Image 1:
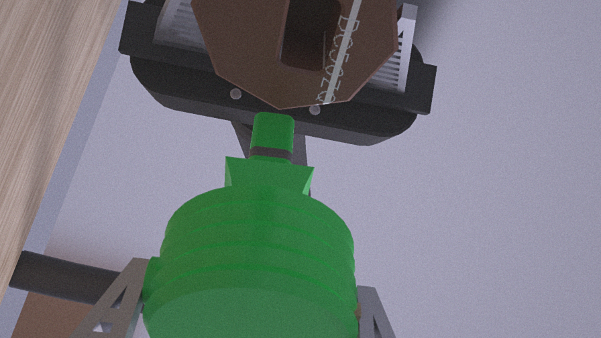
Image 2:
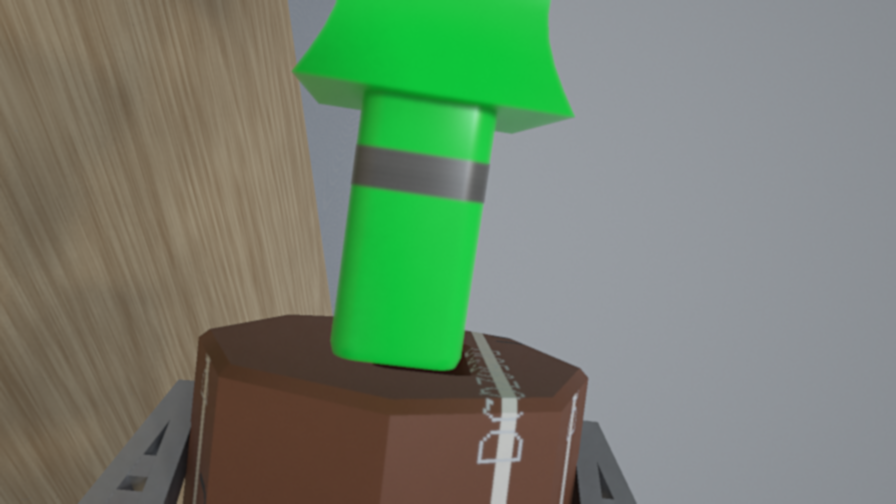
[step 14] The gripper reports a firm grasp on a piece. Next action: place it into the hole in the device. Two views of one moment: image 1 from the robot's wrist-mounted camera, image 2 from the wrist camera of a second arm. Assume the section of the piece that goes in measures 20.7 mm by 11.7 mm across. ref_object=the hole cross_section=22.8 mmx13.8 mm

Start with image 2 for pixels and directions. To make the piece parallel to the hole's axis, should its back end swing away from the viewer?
Yes
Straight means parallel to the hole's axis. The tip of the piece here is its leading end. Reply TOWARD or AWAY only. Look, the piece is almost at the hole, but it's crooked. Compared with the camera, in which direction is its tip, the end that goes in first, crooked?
AWAY
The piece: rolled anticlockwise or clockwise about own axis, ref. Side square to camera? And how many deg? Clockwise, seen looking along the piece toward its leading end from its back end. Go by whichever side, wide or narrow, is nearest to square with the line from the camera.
Anticlockwise, 3 deg
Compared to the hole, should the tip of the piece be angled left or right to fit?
Right.
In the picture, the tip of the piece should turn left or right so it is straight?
right
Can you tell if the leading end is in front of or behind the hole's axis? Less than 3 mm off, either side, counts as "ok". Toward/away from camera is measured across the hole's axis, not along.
In front
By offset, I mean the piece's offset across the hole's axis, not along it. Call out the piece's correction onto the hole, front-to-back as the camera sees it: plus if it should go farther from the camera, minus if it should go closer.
+32.0 mm
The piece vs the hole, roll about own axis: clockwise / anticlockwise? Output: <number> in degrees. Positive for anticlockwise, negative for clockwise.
3
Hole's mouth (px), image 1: [308, 35]
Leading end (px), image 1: [272, 137]
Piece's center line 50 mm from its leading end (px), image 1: [256, 282]
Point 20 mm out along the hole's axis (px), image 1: [305, 76]
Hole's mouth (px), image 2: [422, 352]
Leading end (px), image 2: [392, 338]
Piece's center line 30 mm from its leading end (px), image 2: [434, 37]
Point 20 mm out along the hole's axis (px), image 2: [437, 217]
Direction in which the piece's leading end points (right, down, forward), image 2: [-0.14, 0.98, 0.10]
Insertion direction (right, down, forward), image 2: [-0.12, 0.99, 0.06]
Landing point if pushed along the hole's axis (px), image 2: [383, 413]
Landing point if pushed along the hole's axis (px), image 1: [274, 121]
